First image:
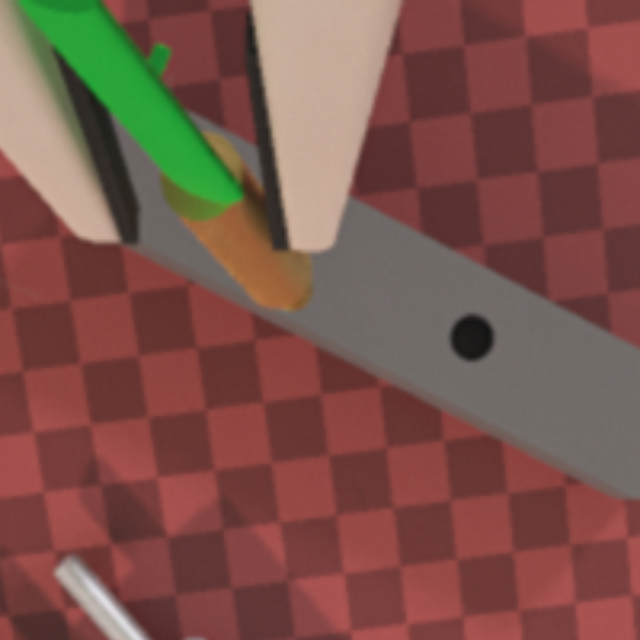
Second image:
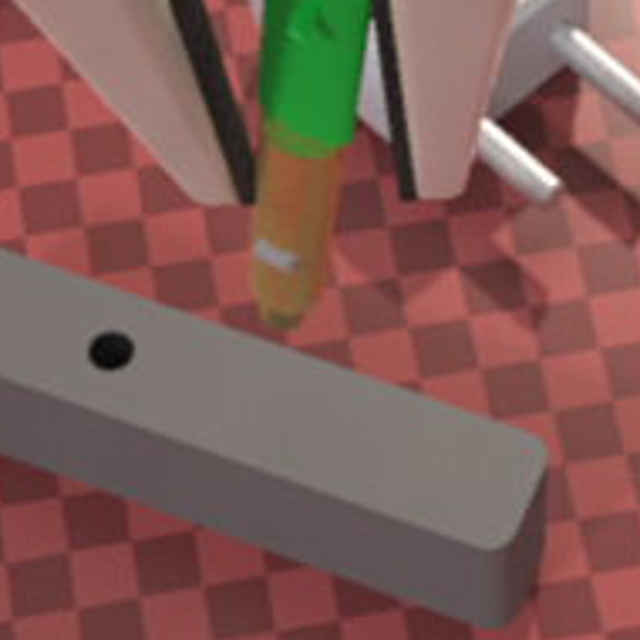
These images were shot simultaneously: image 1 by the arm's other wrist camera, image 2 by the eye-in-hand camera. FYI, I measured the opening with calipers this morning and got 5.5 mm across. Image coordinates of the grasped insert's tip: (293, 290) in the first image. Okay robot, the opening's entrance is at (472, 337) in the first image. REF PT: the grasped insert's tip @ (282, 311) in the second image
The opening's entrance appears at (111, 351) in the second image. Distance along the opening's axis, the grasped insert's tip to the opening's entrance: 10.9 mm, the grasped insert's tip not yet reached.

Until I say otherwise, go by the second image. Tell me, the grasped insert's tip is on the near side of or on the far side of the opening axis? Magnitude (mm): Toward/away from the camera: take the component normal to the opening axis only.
Near side, 9.1 mm
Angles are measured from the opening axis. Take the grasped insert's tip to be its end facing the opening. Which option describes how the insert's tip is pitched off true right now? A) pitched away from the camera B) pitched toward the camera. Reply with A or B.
A
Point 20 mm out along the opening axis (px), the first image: (480, 320)
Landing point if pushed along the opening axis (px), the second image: (294, 370)
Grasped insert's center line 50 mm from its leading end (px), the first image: (155, 120)
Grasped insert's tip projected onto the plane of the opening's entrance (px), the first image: (298, 301)
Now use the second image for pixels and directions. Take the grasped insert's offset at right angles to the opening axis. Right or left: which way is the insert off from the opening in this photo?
It's off to the right.
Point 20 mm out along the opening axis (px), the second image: (67, 237)
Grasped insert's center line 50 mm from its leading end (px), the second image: (315, 21)
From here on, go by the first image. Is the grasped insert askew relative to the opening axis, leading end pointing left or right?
Right
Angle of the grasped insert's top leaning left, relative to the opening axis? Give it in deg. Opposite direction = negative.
10
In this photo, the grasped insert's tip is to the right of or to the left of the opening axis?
Left
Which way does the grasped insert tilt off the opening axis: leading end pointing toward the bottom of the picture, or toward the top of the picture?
Down
